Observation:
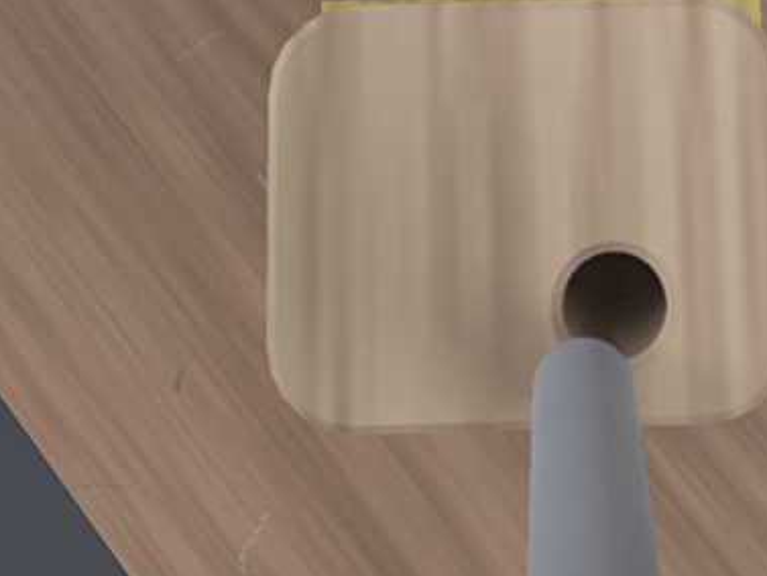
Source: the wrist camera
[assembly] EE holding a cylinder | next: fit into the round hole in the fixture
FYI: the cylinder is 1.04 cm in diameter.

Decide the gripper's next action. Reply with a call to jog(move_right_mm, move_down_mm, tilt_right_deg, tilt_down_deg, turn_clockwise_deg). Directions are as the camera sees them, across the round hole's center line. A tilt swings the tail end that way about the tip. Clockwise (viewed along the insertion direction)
jog(3.2, -7.4, -3, -11, 0)
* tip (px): (583, 387)
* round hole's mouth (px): (614, 307)
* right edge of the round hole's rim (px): (667, 307)
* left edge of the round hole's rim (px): (561, 307)
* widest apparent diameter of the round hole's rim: 111 px
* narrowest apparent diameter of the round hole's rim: 105 px
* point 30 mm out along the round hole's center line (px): (613, 382)
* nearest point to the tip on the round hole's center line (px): (614, 312)
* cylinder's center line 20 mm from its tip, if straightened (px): (577, 447)
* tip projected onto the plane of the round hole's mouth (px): (583, 381)
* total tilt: 11°
